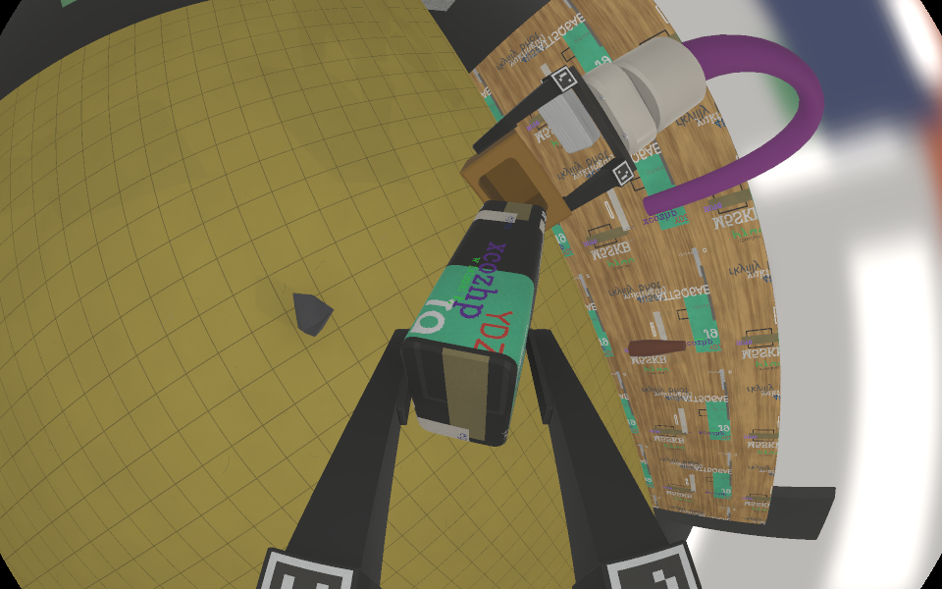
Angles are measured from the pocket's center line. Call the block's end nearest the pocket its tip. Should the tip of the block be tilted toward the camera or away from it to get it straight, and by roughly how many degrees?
Away from the camera, 5°
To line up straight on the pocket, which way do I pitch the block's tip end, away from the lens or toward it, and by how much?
Away from the lens, 5°
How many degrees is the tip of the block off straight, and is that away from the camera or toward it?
5°, toward the camera
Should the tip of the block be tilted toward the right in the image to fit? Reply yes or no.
no
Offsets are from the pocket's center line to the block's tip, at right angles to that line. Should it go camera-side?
Yes.
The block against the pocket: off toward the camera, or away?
away
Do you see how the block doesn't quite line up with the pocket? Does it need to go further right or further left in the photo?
It needs to go further right.
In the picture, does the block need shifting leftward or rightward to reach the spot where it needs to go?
It needs shifting rightward.
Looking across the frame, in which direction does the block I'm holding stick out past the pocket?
To the left.
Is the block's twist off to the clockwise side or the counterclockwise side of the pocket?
clockwise
